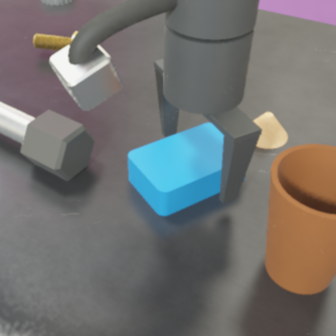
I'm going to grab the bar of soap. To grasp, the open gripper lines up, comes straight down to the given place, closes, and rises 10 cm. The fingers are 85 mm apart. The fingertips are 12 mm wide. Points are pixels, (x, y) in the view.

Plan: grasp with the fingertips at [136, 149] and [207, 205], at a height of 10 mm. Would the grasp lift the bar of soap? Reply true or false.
true
